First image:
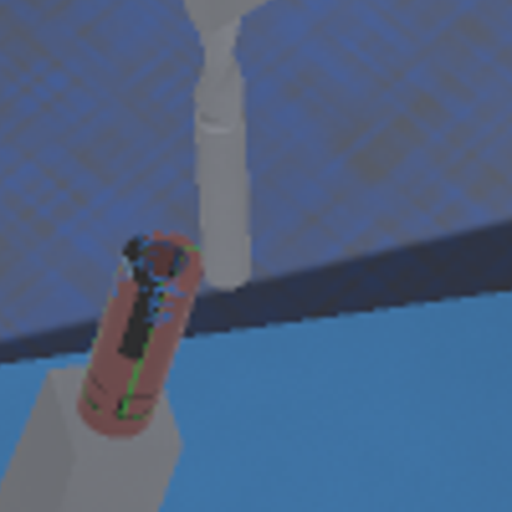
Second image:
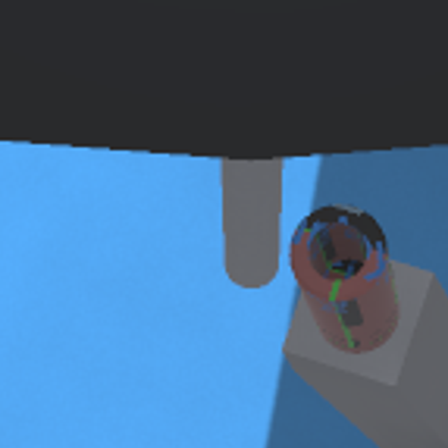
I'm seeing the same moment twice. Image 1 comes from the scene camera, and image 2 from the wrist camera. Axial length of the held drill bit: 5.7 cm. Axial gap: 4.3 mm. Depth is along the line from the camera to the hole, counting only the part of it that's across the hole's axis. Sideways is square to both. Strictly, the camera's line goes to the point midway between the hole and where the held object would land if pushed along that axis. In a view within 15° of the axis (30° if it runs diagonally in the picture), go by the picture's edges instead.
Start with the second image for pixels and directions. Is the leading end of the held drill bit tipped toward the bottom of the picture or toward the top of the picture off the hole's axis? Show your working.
Leading end at (251, 265)
10 mm back along its center line: (251, 212)
If it were straight, that would be at (236, 237)
The difference has a component of 26.4 px toward the top of the picture
At about 12.51 px/mm, that's 26.4 / 12.51 = 2.1 mm
Its tail end leans asin(2.1 / 10) = 12° that way, so its leading end points toward the bottom of the picture
Answer: down
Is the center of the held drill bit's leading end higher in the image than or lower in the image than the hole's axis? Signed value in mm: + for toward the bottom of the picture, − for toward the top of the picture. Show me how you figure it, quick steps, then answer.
Leading end at (251, 265), hole at (337, 251)
Gap along the axis ≈ 4.3 mm
Pushed straight in, it lands at (257, 276)
Its miss has a component of 22.6 px toward the bottom of the picture
Scale that way ≈ 11.43 px/mm
Offset = 22.6 / 11.43 = 2.0 mm
Answer: 2.0
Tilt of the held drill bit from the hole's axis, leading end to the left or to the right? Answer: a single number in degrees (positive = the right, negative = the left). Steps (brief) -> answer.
Leading end at (251, 265)
10 mm back along its center line: (251, 212)
If it were straight, that would be at (236, 237)
The difference has a component of 15.0 px to the right
At about 12.6 px/mm, that's 15.0 / 12.6 = 1.2 mm
Its tail end leans asin(1.2 / 10) = 7° that way, so its leading end points to the left
Answer: -7
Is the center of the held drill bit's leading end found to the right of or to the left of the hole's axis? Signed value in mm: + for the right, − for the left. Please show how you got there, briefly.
Leading end at (251, 265), hole at (337, 251)
Gap along the axis ≈ 4.3 mm
Pushed straight in, it lands at (257, 276)
Its miss has a component of 80.1 px to the left
Scale that way ≈ 11.54 px/mm
Offset = 80.1 / 11.54 = 6.9 mm
Answer: -6.9
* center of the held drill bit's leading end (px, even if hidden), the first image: (227, 274)
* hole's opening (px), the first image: (163, 259)
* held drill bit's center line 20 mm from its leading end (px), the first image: (221, 148)
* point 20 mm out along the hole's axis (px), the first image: (205, 133)
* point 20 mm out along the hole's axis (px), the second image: (318, 191)
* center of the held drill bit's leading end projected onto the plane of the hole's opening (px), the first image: (218, 299)
